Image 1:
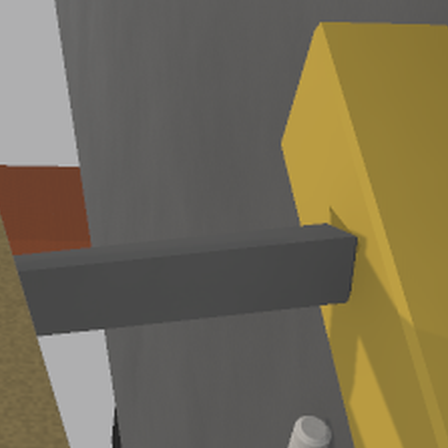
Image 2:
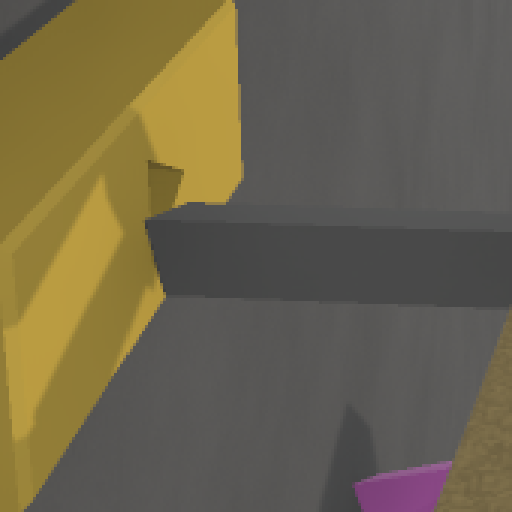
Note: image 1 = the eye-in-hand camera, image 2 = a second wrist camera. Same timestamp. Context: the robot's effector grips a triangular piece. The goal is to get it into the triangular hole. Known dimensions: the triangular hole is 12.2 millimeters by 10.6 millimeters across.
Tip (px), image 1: (346, 253)
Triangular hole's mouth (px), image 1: (341, 252)
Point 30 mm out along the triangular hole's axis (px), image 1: (93, 248)
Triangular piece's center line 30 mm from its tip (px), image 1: (93, 280)
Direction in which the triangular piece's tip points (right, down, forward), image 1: [0.99, -0.09, 0.08]
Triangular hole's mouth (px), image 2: (161, 199)
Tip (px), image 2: (162, 238)
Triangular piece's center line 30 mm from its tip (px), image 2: (453, 248)
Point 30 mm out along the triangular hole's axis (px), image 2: (456, 210)
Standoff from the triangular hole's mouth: 0.7 mm
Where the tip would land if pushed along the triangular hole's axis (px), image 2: (155, 238)
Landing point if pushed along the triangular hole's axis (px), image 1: (352, 253)

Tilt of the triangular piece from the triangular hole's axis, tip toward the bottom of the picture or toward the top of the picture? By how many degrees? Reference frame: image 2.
0°

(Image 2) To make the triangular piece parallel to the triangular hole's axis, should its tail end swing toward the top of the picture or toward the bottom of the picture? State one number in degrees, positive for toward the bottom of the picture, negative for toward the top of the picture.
0

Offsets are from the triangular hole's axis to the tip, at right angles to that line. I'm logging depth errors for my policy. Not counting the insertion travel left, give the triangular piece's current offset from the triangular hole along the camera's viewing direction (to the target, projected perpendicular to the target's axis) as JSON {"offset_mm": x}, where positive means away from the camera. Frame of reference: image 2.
{"offset_mm": -0.8}

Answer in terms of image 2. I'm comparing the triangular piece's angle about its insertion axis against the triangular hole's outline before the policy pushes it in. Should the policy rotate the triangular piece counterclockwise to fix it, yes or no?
No.

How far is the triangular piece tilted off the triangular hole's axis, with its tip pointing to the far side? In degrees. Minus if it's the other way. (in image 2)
7

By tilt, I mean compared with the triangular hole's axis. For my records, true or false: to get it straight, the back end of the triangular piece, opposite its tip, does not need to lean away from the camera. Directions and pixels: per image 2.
False
